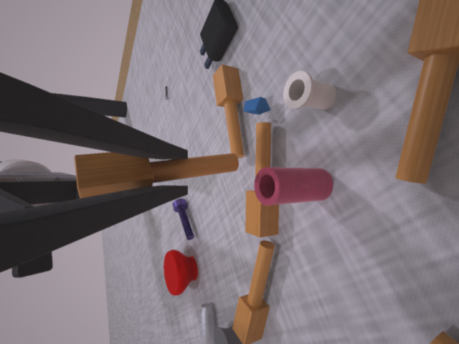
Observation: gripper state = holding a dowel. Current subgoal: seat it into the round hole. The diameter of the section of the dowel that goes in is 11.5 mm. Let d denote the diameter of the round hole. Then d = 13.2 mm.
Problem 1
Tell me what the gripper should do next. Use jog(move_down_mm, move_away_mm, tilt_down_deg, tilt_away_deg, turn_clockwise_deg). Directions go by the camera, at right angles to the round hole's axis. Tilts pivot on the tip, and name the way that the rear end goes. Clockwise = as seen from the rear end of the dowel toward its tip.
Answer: jog(14.3, -24.3, -7, -5, 0)
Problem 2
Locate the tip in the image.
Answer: (234, 162)
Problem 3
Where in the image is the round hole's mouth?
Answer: (265, 186)
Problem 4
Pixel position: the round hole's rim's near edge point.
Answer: (273, 186)
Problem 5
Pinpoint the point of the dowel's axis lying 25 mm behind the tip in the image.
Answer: (196, 166)
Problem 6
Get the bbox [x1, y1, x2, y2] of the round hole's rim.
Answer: [258, 174, 273, 198]
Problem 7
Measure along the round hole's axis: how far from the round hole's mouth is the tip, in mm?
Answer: 5 mm
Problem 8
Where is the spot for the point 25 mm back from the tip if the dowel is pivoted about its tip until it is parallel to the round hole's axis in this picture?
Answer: (197, 161)
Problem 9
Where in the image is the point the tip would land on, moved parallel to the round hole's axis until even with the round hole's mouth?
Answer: (240, 162)
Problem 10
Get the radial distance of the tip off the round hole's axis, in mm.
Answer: 28
